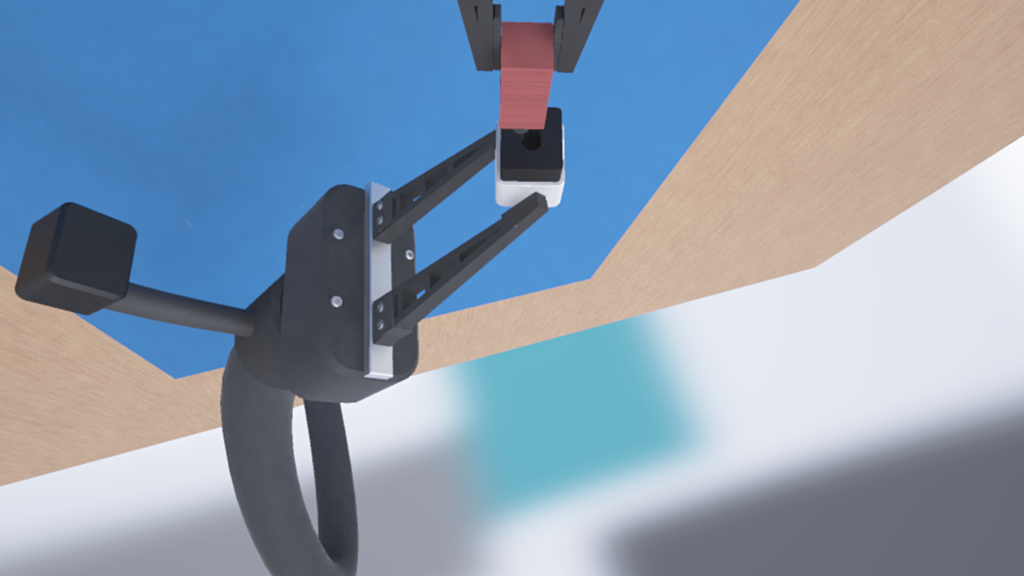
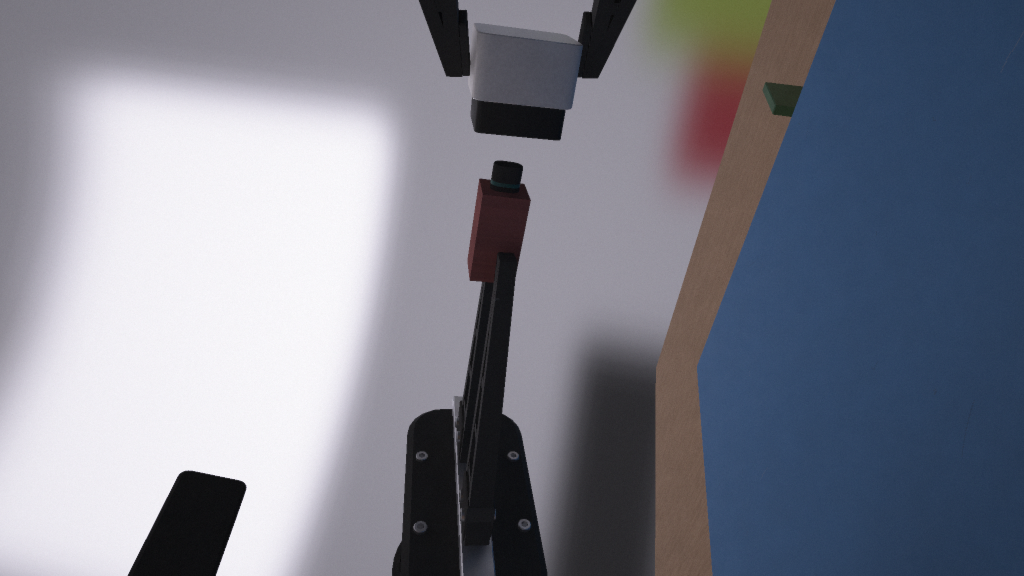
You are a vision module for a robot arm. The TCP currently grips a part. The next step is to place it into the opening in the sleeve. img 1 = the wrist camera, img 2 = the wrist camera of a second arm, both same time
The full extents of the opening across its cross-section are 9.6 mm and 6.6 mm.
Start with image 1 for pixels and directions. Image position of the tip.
(520, 122)

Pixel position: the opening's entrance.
(531, 137)

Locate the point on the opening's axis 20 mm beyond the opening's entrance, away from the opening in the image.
(535, 98)

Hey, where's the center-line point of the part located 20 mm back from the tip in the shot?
(524, 81)

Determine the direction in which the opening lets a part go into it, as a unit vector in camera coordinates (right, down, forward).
[-0.03, 0.31, 0.95]

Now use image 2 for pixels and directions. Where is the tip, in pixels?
(508, 164)

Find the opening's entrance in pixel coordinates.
(513, 126)

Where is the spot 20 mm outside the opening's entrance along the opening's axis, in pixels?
(505, 194)

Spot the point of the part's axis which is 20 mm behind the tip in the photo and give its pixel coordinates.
(497, 229)

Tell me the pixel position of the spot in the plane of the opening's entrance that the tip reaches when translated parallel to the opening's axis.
(513, 130)

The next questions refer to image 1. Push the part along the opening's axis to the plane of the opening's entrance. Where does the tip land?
(519, 139)

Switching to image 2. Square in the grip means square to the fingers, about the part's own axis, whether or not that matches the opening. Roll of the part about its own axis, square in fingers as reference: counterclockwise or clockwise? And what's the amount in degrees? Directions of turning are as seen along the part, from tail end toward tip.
0.0°

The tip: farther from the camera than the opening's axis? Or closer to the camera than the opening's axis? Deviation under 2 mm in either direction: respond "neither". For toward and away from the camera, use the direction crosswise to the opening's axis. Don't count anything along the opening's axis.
closer

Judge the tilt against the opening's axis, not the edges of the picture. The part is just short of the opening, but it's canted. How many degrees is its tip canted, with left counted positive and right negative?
-2.3°

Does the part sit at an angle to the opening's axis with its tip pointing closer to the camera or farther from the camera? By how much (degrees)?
0.1° closer
